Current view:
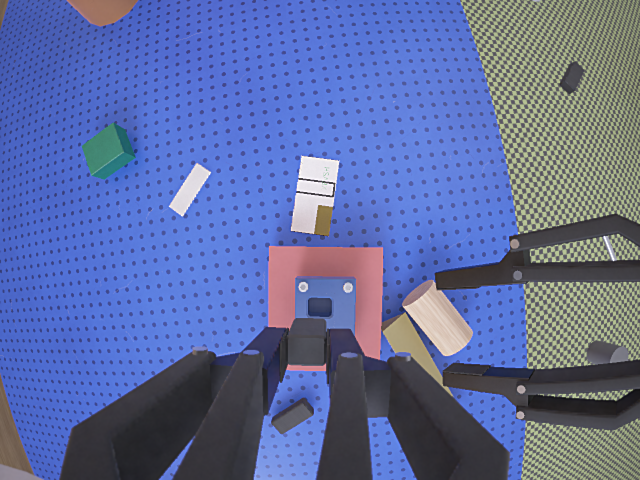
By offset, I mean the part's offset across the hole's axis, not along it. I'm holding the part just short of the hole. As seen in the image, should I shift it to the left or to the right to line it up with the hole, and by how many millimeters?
To the right, 3.6 mm
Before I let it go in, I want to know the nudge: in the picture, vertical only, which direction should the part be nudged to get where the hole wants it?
Down
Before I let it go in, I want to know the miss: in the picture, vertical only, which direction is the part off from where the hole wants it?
Up
